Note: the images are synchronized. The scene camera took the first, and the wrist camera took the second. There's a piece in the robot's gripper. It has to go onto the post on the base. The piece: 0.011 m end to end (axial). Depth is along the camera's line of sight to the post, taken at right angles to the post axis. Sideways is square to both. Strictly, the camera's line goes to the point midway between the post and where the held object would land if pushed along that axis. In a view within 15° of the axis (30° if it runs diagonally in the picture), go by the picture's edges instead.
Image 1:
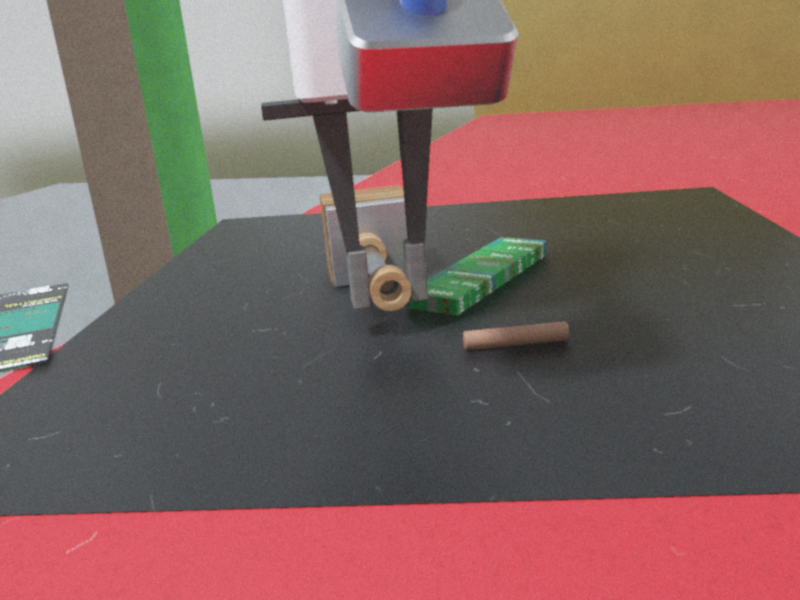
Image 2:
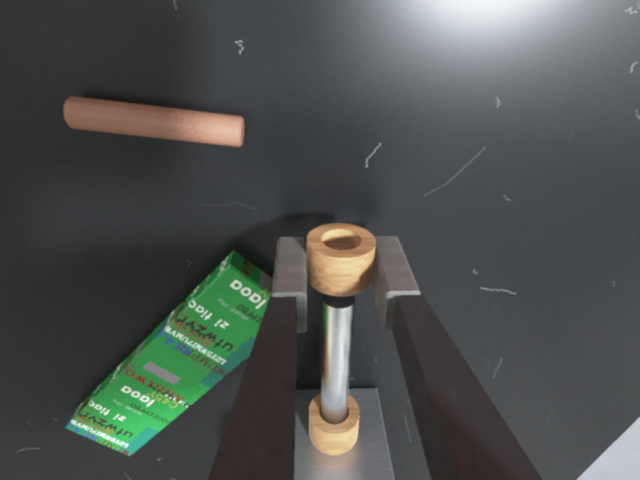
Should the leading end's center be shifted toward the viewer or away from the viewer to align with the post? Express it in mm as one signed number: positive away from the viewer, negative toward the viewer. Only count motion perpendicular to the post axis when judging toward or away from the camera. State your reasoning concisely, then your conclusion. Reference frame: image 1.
Image 1: leading end at (387,283), post at (383,281)
Image 2: leading end at (338,276), post at (338,298)
Let g be the gap along the axis, d the offset away from image 1's camera, and s the offset to the right in image 1
s ≈ 1.0 mm
In image 1 it looks 1.5 mm out along the axis: 0.33 g + 0.95 d = 1.5
In image 2 it looks 5.6 mm out along the axis: 0.79 g + 0.55 d - 0.28 s = 5.6
Solving: g = 8.4 mm, d = -1.3 mm
Final answer: 1.3
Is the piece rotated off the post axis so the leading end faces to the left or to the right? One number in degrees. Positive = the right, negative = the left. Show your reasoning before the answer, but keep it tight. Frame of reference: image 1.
Leading end at (387,283)
10 mm back along its center line: (390,290)
If it were straight, that would be at (391,290)
The difference has a component of 0.3 px to the left
At about 2.36 px/mm, that's 0.3 / 2.36 = 0.1 mm
Its rear end leans asin(0.1 / 10) = 1° that way, so its leading end points to the right
Final answer: 1
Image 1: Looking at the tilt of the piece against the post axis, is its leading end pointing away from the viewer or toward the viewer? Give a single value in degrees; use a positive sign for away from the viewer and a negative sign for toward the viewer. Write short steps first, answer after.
If it were straight, the piece would be seen about 19° from end-on
It's seen about 19° from end-on
Its rear end leans 19 - 19 = 0°
Final answer: 0
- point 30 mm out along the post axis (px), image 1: (394,303)
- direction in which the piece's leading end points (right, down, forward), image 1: [-0.15, -0.31, 0.94]
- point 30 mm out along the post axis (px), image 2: (343,199)
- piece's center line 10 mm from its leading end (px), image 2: (340,244)
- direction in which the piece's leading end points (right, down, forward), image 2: [-0.03, 0.86, 0.51]
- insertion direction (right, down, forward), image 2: [-0.01, 0.87, 0.50]
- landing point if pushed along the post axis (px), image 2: (337,301)
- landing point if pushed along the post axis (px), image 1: (384,278)
